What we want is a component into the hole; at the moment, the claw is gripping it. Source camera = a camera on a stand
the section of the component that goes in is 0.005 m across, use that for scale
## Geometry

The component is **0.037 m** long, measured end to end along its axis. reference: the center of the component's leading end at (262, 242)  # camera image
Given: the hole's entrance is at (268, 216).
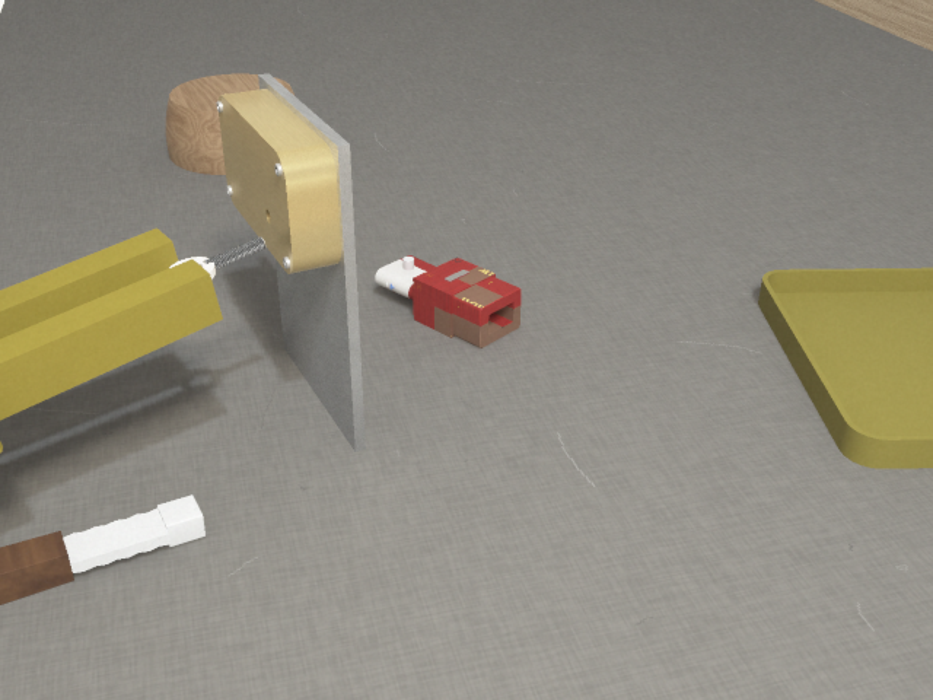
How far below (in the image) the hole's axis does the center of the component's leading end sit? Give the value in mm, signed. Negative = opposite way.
9

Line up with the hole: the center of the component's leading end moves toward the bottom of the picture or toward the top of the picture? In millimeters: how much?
9 mm up

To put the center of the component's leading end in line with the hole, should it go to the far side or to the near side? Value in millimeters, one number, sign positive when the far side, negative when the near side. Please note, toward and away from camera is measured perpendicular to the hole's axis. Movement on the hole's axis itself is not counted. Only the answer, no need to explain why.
-4

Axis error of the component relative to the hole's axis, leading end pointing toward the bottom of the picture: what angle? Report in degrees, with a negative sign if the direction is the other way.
-11

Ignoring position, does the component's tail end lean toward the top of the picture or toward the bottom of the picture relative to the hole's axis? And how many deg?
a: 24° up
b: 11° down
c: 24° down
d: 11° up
b
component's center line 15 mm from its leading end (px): (226, 258)
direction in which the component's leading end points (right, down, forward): [0.80, -0.42, 0.44]
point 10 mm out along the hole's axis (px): (241, 221)
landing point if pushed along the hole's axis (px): (271, 241)
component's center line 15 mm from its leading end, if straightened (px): (222, 250)
